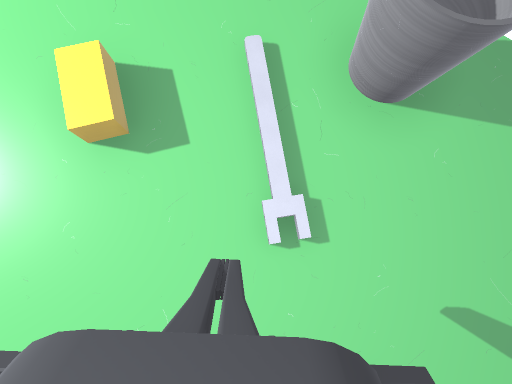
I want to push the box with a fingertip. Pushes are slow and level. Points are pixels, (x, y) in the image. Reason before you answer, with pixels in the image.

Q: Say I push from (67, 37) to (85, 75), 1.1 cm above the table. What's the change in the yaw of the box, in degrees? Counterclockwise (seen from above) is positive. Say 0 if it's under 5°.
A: Center of mass: (93, 93)
The line of the push goes through the center of mass.
That leaves almost no lever to turn it.
Answer: 0
